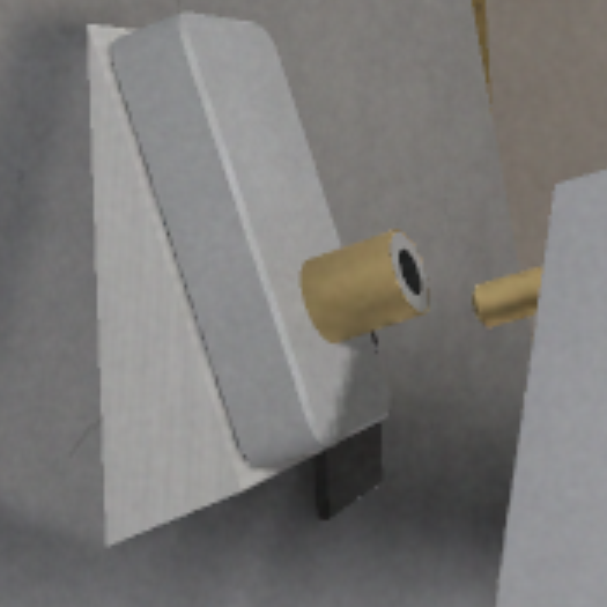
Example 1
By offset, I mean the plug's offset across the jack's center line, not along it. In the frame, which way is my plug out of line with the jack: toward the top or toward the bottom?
bottom
